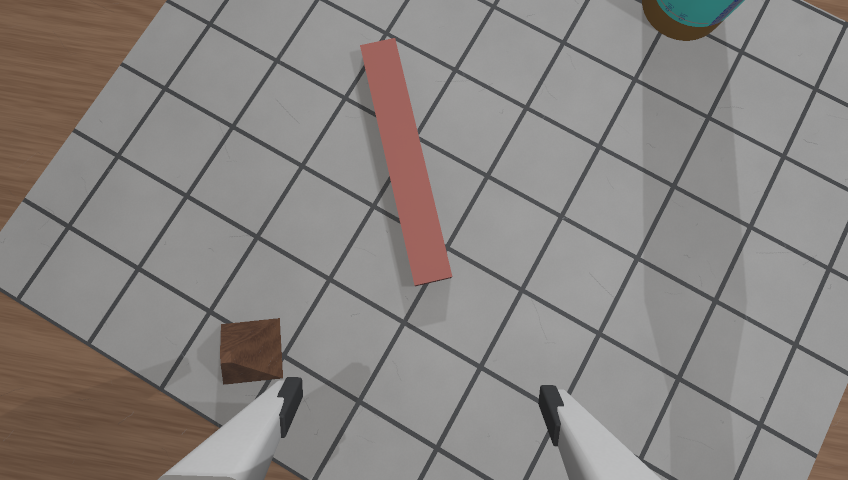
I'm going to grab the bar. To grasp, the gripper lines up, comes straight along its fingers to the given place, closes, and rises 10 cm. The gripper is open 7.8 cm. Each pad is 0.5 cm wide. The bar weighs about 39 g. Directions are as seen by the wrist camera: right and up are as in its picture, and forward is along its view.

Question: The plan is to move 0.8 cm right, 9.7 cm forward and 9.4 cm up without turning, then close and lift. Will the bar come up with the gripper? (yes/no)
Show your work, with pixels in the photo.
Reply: Open fingertips: (364, 155) and (509, 159)
Their height above the table: 3.7 cm
Way in: clear.
Between the pads: nothing. They close 2.5 cm short of it.
Answer: no
